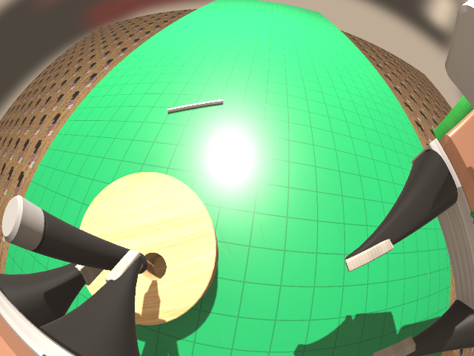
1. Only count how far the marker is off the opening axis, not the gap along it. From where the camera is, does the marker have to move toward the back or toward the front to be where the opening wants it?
back
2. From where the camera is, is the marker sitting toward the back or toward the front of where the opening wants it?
front
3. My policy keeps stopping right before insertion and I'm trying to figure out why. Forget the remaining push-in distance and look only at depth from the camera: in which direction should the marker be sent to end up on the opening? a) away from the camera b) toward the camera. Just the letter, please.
a
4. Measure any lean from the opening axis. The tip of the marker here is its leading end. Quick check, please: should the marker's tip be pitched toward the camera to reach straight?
No
